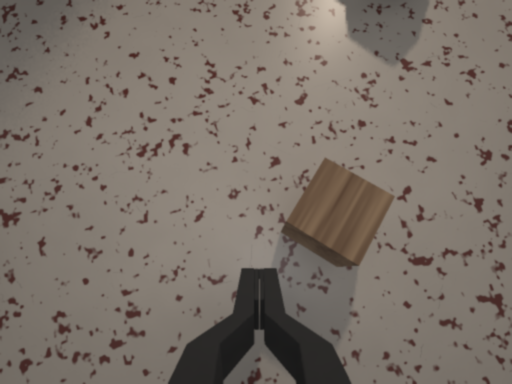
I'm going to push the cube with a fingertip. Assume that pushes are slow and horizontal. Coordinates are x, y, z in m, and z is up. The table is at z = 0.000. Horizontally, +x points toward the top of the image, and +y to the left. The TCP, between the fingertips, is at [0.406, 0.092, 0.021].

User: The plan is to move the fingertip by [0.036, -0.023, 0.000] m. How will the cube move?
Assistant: It slides, and turns clockwise by about 40° (seen from above).
